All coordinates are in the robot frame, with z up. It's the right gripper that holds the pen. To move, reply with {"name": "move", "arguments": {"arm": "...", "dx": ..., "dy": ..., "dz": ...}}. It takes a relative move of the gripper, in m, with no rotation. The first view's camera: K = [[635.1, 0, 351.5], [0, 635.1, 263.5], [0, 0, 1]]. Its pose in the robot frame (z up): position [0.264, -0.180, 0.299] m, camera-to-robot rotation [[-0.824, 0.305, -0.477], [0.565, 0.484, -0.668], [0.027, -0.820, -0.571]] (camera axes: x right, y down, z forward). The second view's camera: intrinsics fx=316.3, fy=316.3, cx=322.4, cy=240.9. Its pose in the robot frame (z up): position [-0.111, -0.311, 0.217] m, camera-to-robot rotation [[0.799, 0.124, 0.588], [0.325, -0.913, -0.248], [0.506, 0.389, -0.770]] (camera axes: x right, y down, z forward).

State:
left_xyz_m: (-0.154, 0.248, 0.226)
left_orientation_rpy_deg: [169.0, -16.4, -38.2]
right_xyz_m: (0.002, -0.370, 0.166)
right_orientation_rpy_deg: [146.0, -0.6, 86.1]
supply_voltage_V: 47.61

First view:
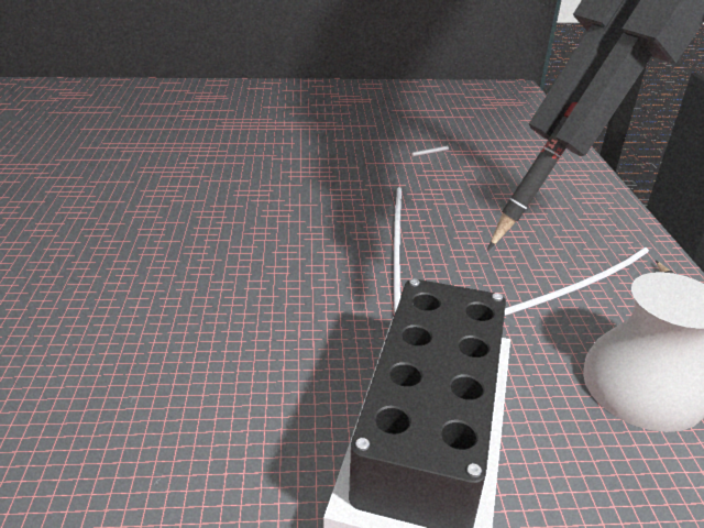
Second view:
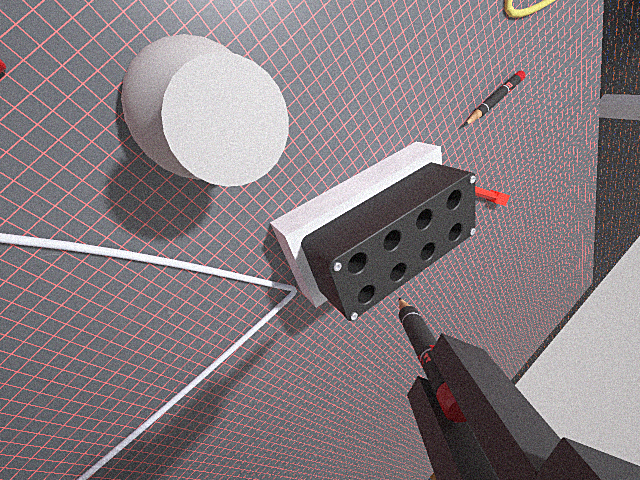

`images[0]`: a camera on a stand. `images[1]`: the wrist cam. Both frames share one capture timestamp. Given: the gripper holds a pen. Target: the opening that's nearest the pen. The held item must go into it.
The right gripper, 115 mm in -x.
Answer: {"name": "move", "arguments": {"arm": "right", "dx": -0.115, "dy": 0.000, "dz": 0.000}}
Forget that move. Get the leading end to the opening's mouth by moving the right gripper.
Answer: {"name": "move", "arguments": {"arm": "right", "dx": 0.000, "dy": 0.002, "dz": -0.041}}
